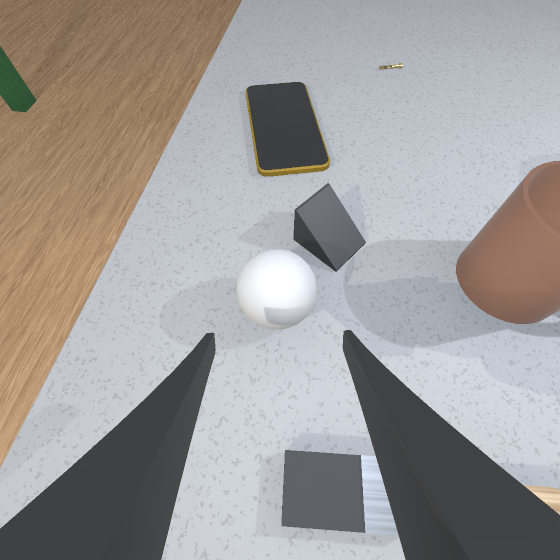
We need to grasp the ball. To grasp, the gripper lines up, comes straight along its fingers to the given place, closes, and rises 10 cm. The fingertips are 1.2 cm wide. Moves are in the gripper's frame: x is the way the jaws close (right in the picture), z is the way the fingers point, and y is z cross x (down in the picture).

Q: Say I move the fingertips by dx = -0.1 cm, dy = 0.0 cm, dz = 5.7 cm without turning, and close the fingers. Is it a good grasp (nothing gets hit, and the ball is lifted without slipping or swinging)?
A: Yes.

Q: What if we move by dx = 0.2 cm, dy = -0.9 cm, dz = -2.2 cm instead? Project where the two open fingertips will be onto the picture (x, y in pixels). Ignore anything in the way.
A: (208, 350) and (357, 347)

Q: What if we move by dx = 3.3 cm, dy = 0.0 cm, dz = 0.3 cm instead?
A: (278, 337) and (404, 335)
